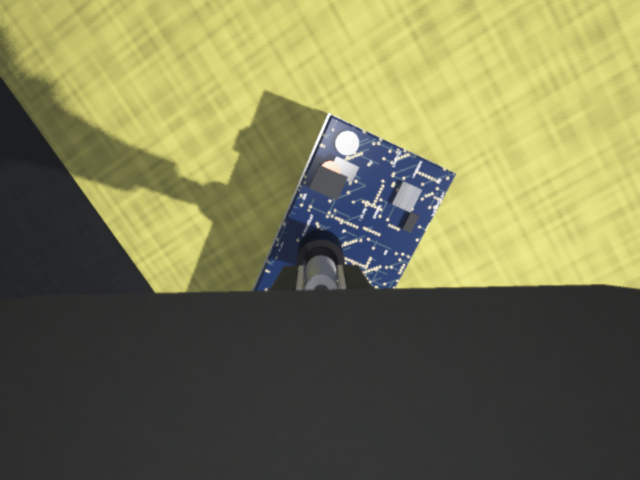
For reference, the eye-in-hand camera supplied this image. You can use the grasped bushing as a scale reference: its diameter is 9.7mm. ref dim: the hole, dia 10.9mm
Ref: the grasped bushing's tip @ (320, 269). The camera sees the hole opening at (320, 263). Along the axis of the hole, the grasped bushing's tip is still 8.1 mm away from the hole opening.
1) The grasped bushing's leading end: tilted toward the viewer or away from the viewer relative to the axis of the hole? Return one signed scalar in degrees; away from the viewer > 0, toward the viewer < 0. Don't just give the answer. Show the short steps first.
Leading end at (320, 269)
10 mm back along its center line: (320, 280)
If it were straight, that would be at (320, 280)
The difference has a component of 0.0 px toward the viewer
At about 3.11 px/mm, that's 0.0 / 3.11 = 0.0 mm
Its rear end leans asin(0.0 / 10) = 0° that way
So: 0
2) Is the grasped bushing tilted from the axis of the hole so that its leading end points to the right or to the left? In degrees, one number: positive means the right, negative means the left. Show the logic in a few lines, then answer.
Leading end at (320, 269)
10 mm back along its center line: (320, 280)
If it were straight, that would be at (320, 280)
The difference has a component of 0.0 px to the right
At about 3.32 px/mm, that's 0.0 / 3.32 = 0.0 mm
Its rear end leans asin(0.0 / 10) = 0° that way
So: 0
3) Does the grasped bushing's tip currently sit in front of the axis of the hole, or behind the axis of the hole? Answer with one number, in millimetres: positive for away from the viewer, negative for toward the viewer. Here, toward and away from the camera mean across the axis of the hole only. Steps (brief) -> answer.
Leading end at (320, 269), hole at (320, 263)
Gap along the axis ≈ 8.1 mm
Pushed straight in, it lands at (320, 261)
Its miss has a component of 1.2 px toward the viewer
Scale that way ≈ 2.78 px/mm
Offset = 1.2 / 2.78 = 0.4 mm
So: -0.4
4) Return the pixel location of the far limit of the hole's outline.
(320, 277)
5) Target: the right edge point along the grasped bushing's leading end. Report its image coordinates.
(335, 269)
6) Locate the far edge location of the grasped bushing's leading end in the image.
(320, 283)
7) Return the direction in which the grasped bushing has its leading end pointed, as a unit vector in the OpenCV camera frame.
[0.00, -0.28, 0.96]
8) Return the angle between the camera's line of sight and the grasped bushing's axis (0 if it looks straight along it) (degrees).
19
